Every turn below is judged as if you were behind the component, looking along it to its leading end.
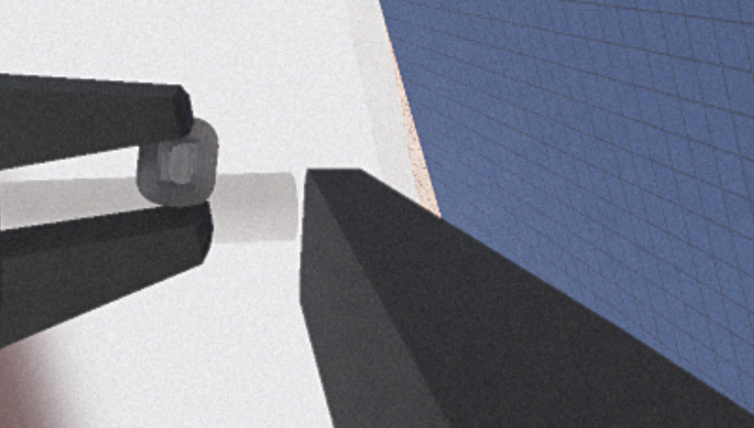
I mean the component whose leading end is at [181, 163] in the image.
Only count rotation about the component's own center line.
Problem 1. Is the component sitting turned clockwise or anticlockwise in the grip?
Anticlockwise
